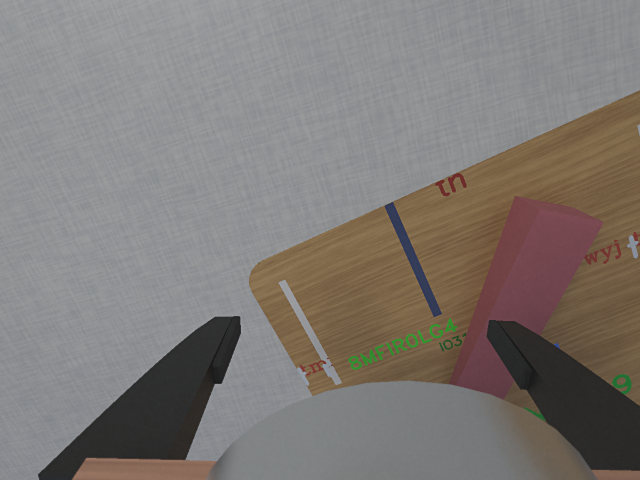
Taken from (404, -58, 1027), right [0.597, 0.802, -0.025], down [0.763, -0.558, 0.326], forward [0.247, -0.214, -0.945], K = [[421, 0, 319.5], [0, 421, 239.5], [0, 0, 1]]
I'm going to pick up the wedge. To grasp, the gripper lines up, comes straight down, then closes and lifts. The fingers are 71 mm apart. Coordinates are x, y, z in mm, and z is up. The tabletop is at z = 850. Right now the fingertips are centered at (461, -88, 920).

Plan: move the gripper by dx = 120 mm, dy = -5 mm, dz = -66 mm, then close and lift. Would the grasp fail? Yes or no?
Yes
